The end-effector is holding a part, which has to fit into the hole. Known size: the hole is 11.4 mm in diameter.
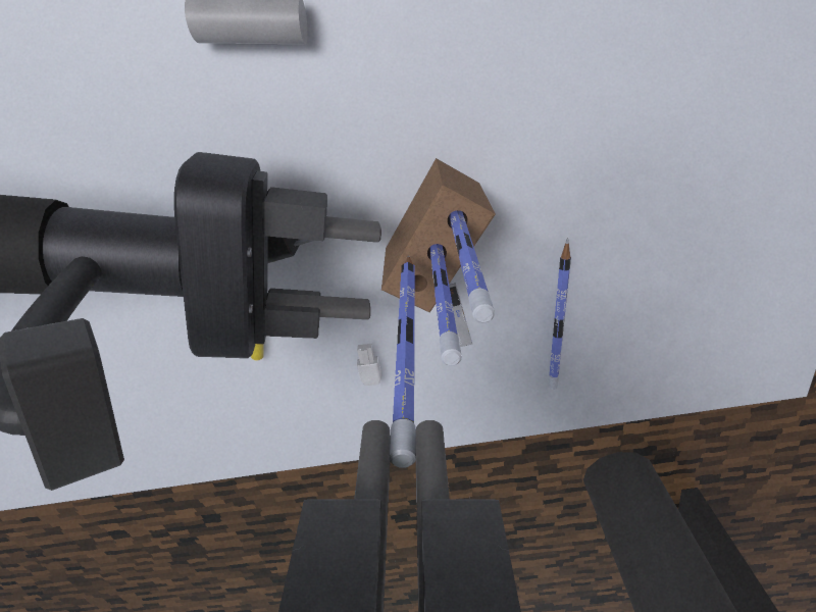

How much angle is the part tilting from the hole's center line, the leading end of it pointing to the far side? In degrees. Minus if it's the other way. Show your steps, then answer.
Leading end at [408, 256]
50 mm back along its center line: [407, 302]
If it were straight, that would be at [408, 299]
The difference has a component of 2.7 px to the far side
At about 1.85 px/mm, that's 2.7 / 1.85 = 1.5 mm
Its tail end leans asin(1.5 / 50) = 2° that way, so its leading end points to the near side
=> -2
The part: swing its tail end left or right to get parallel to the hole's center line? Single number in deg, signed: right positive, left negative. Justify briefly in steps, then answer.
Leading end at [408, 256]
50 mm back along its center line: [407, 302]
If it were straight, that would be at [408, 299]
The difference has a component of 1.6 px left
At about 2.13 px/mm, that's 1.6 / 2.13 = 0.8 mm
Its tail end leans asin(0.8 / 50) = 1° that way, so its leading end points right
=> 1
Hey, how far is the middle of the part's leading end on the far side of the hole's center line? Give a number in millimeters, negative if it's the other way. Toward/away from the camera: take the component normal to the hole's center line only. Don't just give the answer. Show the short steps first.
Leading end at [408, 256], hole at [417, 283]
Gap along the axis ≈ 6.4 mm
Pushed straight in, it lands at [408, 251]
Its miss has a component of 32.1 px to the near side
Scale that way ≈ 1.53 px/mm
Offset = 32.1 / 1.53 = 21.0 mm
=> -21.0
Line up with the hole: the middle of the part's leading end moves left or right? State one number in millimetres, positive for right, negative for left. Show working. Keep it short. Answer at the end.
Leading end at [408, 256], hole at [417, 283]
Gap along the axis ≈ 6.4 mm
Pushed straight in, it lands at [408, 251]
Its miss has a component of 8.7 px left
Scale that way ≈ 1.69 px/mm
Offset = 8.7 / 1.69 = 5.1 mm
=> 5.1
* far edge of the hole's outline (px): [418, 291]
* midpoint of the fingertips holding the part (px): [402, 438]
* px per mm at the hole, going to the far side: 1.5
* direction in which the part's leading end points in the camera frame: [0.01, -0.53, 0.85]
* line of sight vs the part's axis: 26°
